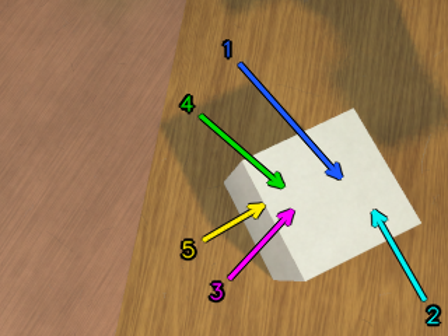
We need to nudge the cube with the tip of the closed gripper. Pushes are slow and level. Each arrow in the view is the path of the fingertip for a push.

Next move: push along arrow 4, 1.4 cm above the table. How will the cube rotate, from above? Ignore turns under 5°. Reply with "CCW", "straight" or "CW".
straight
